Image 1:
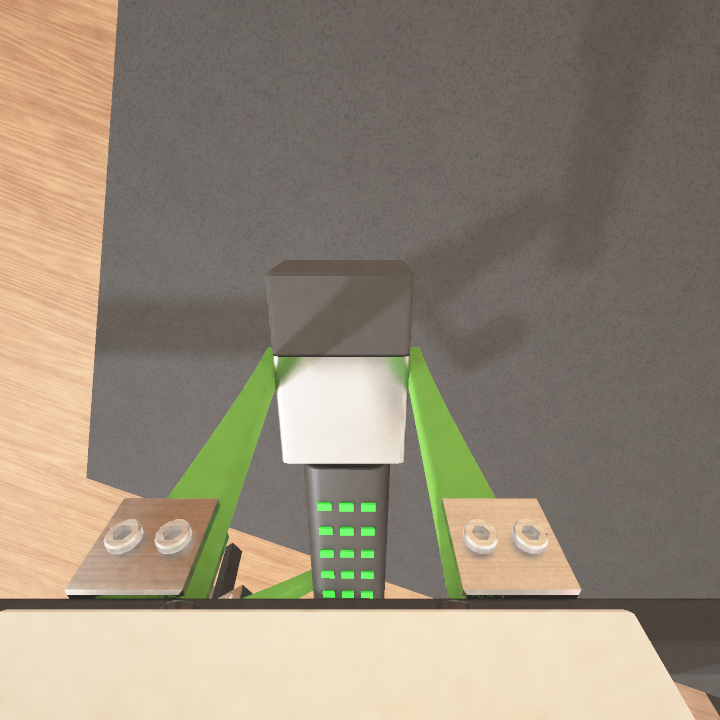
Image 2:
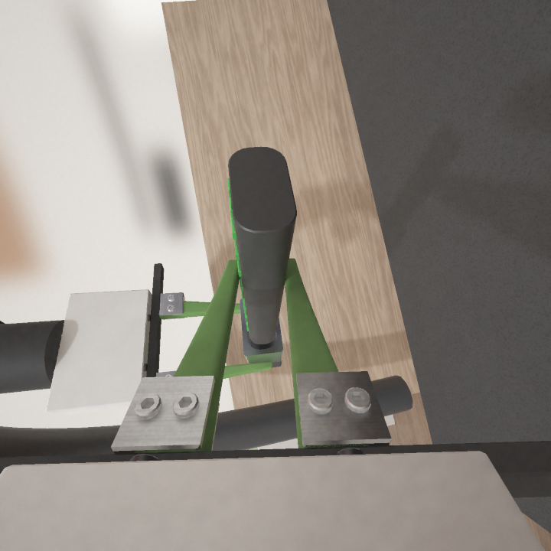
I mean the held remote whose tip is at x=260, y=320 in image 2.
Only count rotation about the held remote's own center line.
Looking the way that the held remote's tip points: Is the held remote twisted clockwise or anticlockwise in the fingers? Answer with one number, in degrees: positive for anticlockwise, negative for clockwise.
6
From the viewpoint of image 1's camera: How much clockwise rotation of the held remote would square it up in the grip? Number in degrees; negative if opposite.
-6
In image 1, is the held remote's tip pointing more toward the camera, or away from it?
Toward
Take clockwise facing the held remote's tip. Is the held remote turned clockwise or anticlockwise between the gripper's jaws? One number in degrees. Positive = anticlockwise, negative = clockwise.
-6
